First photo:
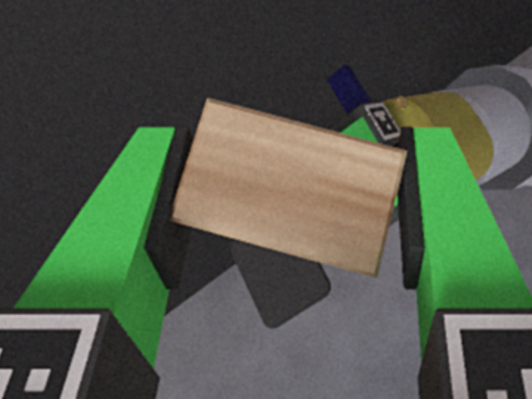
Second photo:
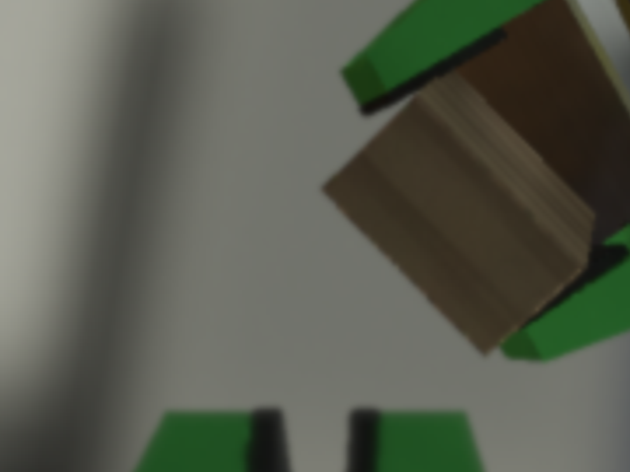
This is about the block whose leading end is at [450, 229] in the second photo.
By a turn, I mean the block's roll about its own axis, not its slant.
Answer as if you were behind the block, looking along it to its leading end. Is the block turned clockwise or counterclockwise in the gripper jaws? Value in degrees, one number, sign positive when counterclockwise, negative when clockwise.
-15

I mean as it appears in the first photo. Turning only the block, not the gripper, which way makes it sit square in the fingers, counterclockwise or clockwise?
Counterclockwise
